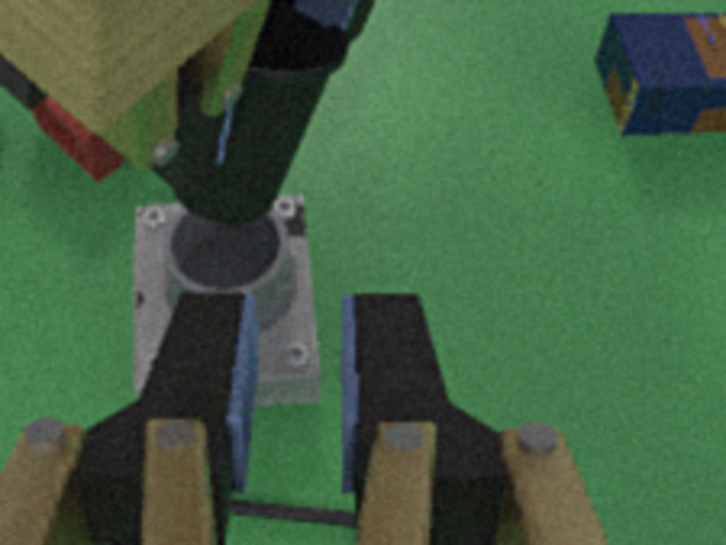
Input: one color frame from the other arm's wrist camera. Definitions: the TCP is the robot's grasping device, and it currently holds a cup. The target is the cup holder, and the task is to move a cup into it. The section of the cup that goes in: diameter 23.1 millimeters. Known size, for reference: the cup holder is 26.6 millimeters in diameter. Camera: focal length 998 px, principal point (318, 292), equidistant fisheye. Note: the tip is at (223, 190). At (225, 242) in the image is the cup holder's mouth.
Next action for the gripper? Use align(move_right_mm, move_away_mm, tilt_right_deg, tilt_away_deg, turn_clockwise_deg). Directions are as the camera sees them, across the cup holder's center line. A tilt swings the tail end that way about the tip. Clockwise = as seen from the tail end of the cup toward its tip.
align(-1.1, 3.2, -15, -16, 0)
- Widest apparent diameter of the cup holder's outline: 109 px
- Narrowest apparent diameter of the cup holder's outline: 91 px
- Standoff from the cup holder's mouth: 26 mm
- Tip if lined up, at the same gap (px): (217, 179)
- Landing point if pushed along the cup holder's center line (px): (231, 252)
